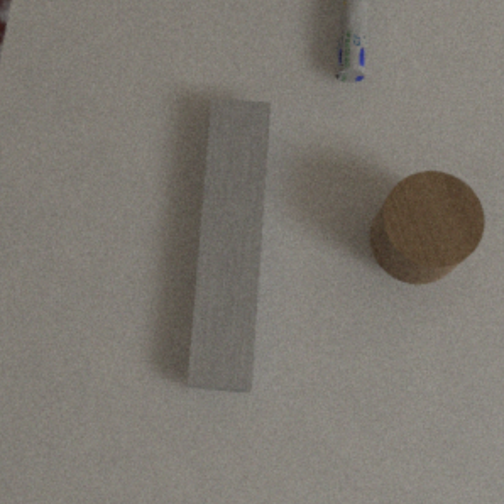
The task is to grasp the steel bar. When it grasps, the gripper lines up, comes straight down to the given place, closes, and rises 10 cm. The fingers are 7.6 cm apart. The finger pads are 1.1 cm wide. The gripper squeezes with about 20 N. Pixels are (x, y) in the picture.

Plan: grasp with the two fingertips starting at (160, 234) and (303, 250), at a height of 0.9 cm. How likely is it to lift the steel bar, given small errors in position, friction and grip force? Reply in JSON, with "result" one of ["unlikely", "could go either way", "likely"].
{"result": "likely"}
